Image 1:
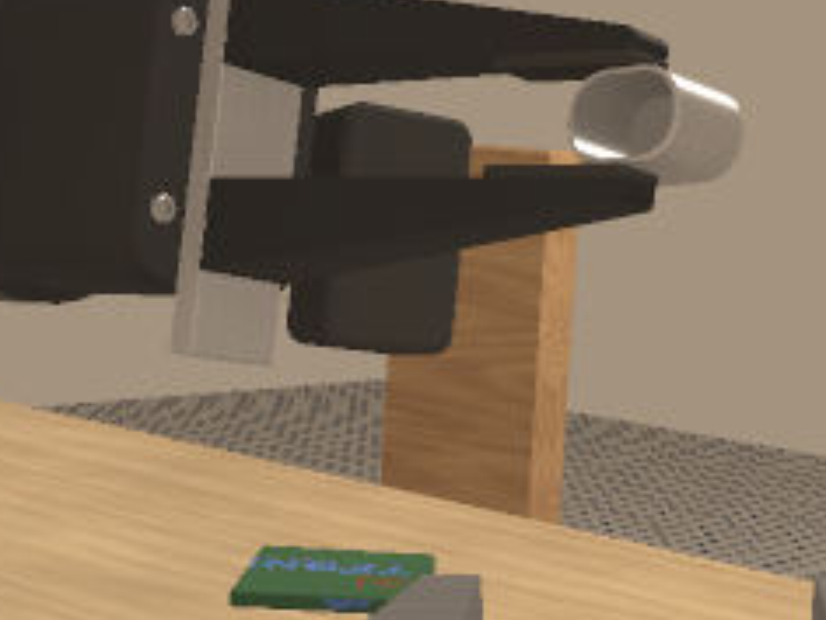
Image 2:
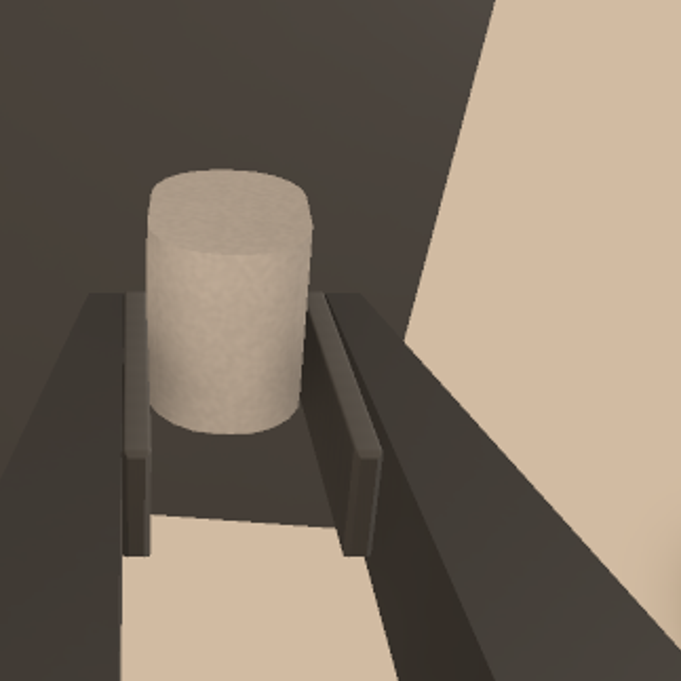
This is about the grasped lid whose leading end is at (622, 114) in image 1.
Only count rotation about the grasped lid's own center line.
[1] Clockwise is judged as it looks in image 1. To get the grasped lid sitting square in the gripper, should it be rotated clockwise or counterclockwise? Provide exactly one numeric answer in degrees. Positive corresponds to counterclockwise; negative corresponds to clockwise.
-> -4
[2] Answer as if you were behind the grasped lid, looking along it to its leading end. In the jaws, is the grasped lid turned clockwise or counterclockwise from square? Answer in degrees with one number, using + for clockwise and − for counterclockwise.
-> +4
